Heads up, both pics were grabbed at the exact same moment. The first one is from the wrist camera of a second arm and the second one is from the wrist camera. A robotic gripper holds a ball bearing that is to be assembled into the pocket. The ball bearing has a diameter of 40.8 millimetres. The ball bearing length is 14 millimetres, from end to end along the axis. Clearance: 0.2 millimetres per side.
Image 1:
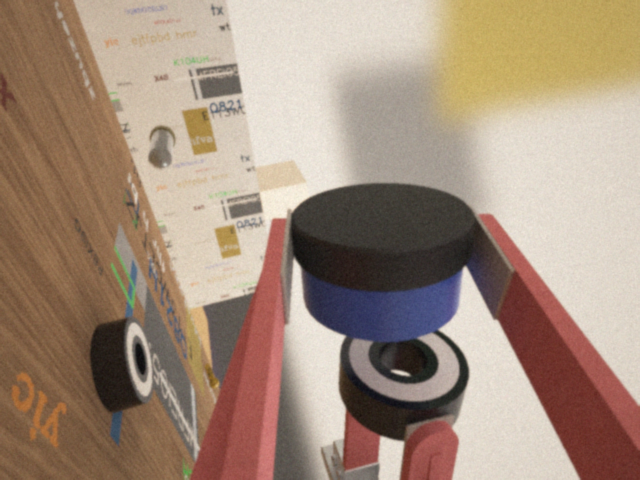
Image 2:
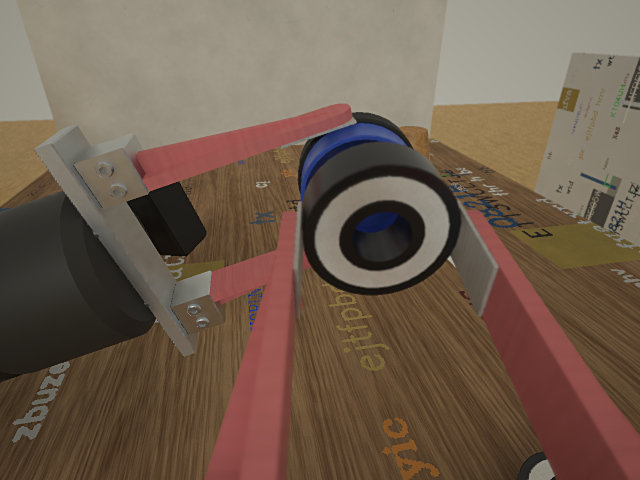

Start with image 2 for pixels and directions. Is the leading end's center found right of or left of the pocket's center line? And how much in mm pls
right, 2.1 mm

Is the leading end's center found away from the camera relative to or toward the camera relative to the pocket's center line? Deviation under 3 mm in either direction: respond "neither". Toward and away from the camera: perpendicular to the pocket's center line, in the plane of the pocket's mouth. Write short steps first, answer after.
Image 2: leading end at x=373, y=210, pocket at x=362, y=196
Image 1: leading end at x=403, y=357, pocket at x=379, y=292
Let g be the gap along the axis, d the offset away from image 2's camera, and s the offset to the right in image 2
s ≈ 2.1 mm
In image 2 it looks 4.5 mm out along the axis: 0.44 g + 0.9 d - 0.02 s = 4.5
In image 1 it looks 20.6 mm out along the axis: 0.84 g + 0.07 d - 0.54 s = 20.6
Solving: g = 26.5 mm, d = -7.9 mm
Final answer: toward

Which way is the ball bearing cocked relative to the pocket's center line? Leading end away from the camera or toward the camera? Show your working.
Leading end at x=373, y=210
10 mm back along its center line: x=379, y=229
If it were straight, that would be at x=377, y=227
The difference has a component of 2.6 px away from the camera
At about 3.25 px/mm, that's 2.6 / 3.25 = 0.8 mm
Its tail end leans asin(0.8 / 10) = 5° that way, so its leading end points toward the camera
Final answer: toward

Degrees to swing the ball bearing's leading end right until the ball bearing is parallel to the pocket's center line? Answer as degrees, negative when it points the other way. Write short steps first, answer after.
Leading end at x=373, y=210
10 mm back along its center line: x=379, y=229
If it were straight, that would be at x=377, y=227
The difference has a component of 1.0 px right
At about 3.83 px/mm, that's 1.0 / 3.83 = 0.3 mm
Its tail end leans asin(0.3 / 10) = 2° that way, so its leading end points left
Final answer: 2
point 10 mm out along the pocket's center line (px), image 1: x=379, y=320
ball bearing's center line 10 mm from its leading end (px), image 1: x=399, y=379
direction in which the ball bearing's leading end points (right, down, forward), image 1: [0.02, -0.89, -0.45]
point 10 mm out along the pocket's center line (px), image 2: x=365, y=209
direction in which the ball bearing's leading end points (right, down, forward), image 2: [-0.06, -0.58, 0.81]
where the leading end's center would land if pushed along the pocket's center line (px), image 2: x=363, y=175
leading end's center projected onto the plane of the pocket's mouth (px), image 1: x=405, y=286

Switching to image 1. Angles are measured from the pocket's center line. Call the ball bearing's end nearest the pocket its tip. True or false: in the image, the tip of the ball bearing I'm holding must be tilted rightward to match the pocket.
False

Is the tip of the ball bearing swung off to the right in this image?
Yes.
